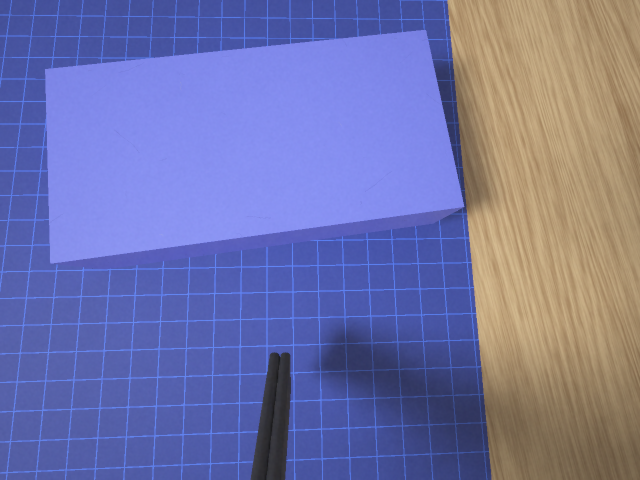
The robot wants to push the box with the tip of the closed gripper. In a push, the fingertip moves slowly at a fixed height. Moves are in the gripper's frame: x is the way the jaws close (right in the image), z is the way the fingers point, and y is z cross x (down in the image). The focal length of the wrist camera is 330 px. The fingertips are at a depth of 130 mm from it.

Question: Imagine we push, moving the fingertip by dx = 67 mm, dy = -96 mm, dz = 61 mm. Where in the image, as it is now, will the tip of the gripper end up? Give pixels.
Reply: (436, 109)

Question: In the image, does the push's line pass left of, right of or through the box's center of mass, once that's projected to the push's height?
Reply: Right of it

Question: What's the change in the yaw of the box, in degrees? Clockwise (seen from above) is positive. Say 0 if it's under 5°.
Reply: -27
